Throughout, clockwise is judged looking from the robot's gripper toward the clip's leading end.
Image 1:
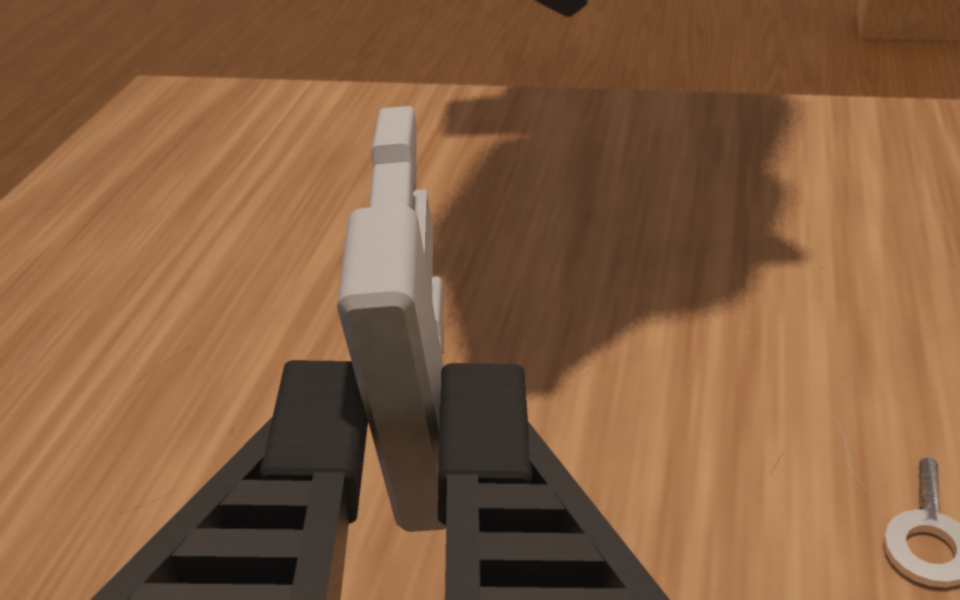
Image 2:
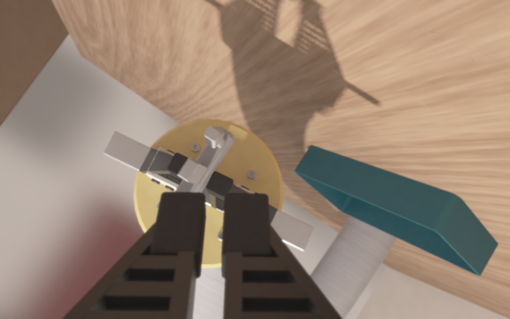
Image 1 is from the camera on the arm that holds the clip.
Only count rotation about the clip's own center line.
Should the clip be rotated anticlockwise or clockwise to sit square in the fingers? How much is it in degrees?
7° clockwise

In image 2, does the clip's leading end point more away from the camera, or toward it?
Toward
